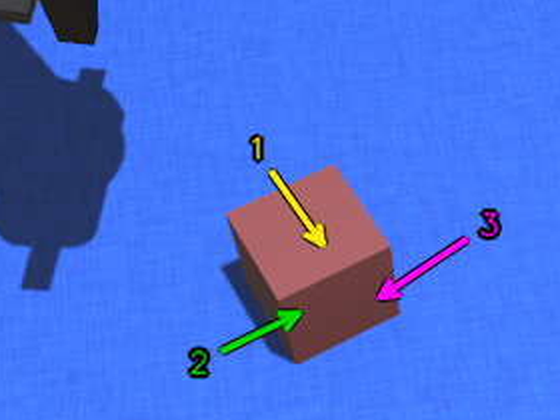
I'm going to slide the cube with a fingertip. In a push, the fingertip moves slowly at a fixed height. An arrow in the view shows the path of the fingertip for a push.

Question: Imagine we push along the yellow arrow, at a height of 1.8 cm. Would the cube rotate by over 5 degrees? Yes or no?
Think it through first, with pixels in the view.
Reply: The push goes from (272, 172) to (322, 243).
In the view, it goes mostly down.
The center of mass is at (315, 265). Projected to the push's height, it's at (317, 274).
The push's line passes right of the center of mass.
Pushing down, right of the center of mass, turns it clockwise.
Answer: Yes
